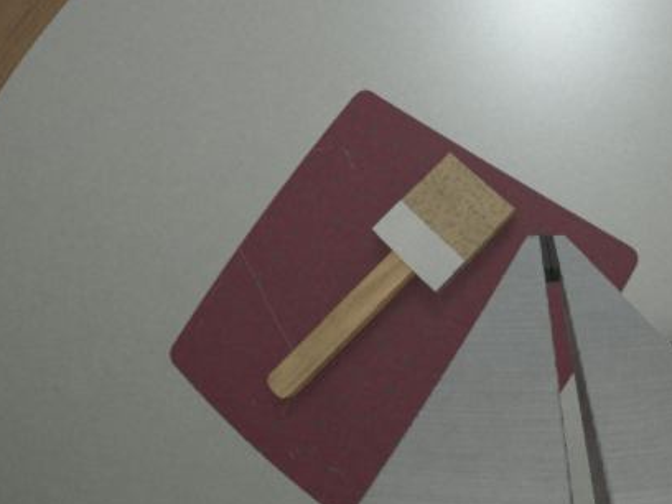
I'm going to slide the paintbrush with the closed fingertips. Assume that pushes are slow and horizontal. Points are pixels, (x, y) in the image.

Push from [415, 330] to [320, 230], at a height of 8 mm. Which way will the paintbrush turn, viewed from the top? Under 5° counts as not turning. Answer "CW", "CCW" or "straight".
CW
